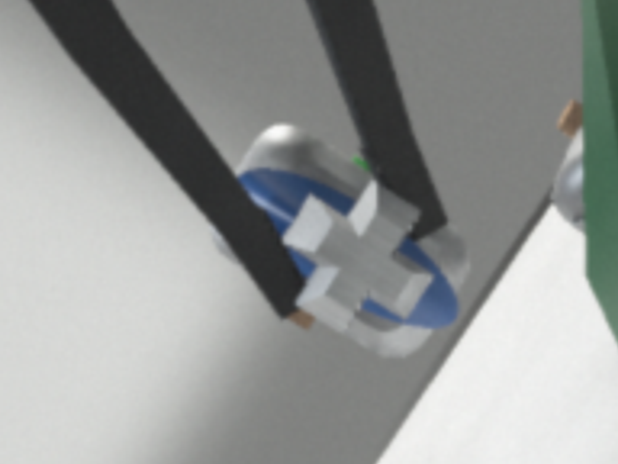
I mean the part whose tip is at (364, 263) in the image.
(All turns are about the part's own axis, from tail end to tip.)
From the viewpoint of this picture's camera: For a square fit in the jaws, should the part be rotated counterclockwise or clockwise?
clockwise

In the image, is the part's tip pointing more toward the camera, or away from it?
toward
